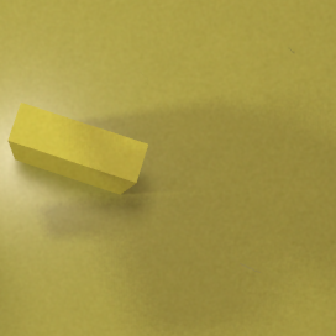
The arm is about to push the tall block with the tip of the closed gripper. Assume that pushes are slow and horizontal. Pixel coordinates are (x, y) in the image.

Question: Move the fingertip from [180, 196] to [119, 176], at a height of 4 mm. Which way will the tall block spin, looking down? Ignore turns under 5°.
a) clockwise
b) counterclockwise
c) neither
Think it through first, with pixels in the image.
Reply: In the image, it goes mostly left.
The center of mass is at [75, 152]. Projected to the push's height, it's at [72, 160].
The push's line passes through the center of mass.
Pushing left, through the center of mass, slides it with almost no turn.
Answer: c
